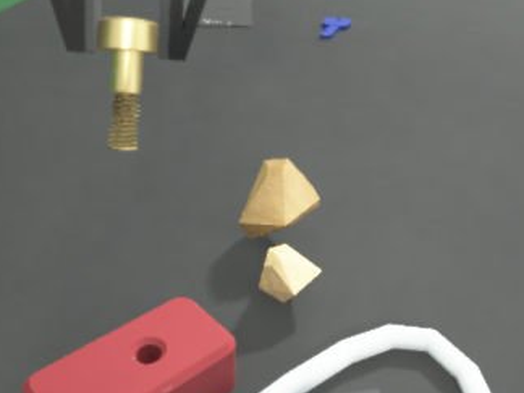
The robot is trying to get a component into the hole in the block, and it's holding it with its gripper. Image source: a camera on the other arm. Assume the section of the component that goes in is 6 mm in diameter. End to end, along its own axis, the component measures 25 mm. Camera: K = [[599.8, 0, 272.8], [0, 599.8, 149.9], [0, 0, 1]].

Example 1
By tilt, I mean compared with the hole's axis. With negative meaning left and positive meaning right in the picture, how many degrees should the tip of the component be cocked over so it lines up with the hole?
8.5°
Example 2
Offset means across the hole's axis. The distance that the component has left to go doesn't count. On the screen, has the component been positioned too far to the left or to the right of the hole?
It has been positioned too far to the left.
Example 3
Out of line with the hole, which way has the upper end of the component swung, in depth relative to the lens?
Away from the lens
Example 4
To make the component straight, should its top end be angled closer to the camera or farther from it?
It should be angled closer to the camera.
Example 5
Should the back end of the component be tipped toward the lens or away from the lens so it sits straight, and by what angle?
Toward the lens, 22.6°
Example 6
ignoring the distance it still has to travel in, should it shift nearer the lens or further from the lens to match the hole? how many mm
further from the lens, 1.4 mm
